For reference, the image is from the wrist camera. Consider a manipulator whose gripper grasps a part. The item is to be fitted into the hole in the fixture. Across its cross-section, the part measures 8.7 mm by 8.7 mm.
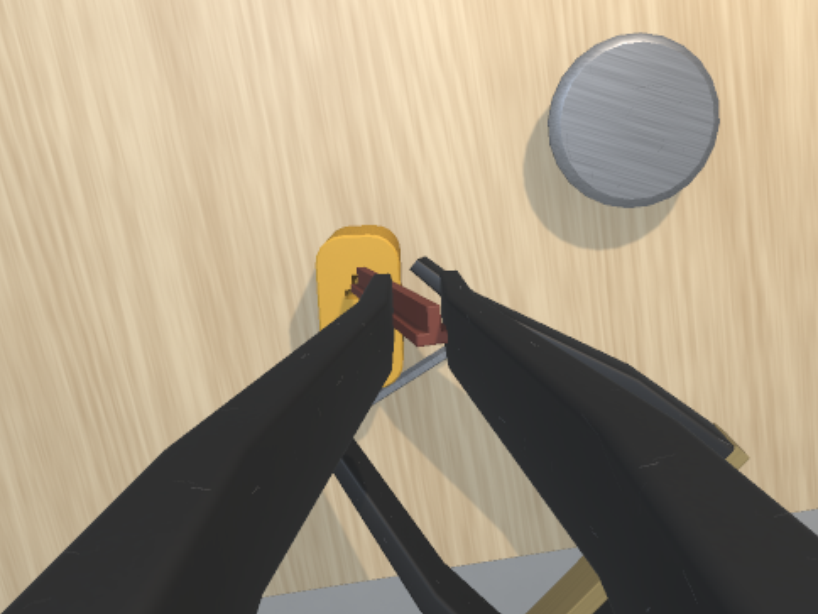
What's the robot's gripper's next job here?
Tilt the part's rear end 15.9 deg left and 6.1 deg toward the bottom of the picture, pivoting on its tip. Shift the part 2.5 mm left and 5.7 mm toward the bottom of the picture. Then push it straight in.
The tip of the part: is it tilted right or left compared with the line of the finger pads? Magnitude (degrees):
left, 16.2 deg
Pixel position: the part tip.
[361, 278]
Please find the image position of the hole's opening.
[357, 286]
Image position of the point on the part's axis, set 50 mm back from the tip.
[395, 300]
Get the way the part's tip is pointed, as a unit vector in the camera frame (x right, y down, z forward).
[-0.29, -0.05, 0.96]
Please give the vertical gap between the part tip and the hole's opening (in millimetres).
9.8 mm
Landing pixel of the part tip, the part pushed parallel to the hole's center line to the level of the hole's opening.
[363, 272]
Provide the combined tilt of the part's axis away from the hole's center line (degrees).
17.1 deg
